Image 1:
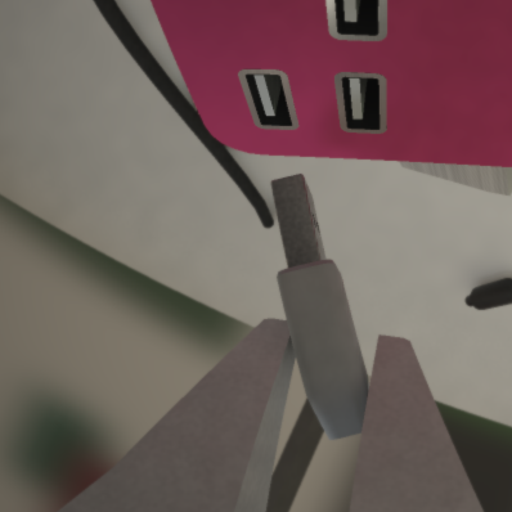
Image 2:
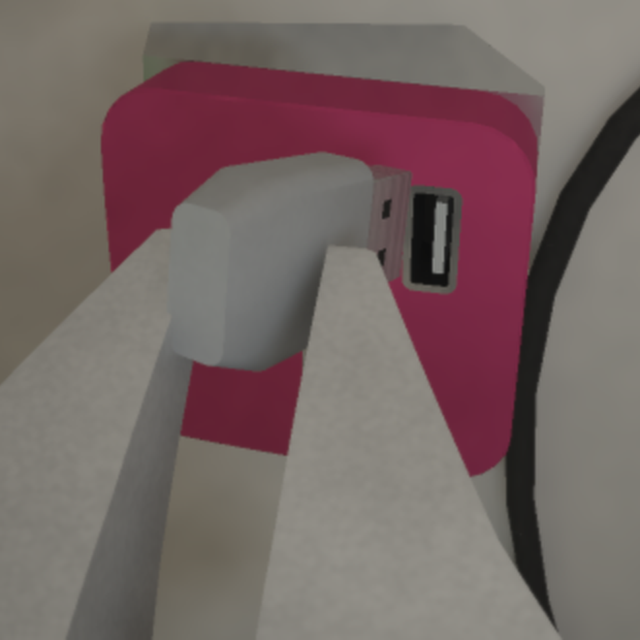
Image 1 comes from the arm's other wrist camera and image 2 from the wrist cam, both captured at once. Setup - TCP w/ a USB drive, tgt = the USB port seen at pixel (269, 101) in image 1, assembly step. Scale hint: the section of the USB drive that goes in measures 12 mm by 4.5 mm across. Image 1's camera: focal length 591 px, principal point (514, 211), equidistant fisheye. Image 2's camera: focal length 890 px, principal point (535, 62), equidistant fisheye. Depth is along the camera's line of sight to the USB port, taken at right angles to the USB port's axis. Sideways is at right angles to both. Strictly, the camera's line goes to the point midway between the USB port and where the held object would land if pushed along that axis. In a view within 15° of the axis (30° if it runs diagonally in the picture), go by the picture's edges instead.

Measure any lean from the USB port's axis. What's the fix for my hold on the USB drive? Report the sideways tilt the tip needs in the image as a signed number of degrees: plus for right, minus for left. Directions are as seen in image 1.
19°

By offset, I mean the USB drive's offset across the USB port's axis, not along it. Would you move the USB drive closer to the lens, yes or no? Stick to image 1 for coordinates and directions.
Yes

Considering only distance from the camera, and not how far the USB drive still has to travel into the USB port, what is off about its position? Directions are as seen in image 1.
It is too far from the camera

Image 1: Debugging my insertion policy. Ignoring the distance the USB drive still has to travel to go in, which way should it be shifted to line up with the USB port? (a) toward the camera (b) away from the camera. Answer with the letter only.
a

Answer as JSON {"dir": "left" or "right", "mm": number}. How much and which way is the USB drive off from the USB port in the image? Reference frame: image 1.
{"dir": "right", "mm": 5}

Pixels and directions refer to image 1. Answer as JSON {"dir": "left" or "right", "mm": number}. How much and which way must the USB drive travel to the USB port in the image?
{"dir": "left", "mm": 5}

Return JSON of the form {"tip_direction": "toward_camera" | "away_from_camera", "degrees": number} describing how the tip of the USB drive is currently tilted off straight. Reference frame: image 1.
{"tip_direction": "toward_camera", "degrees": 8}
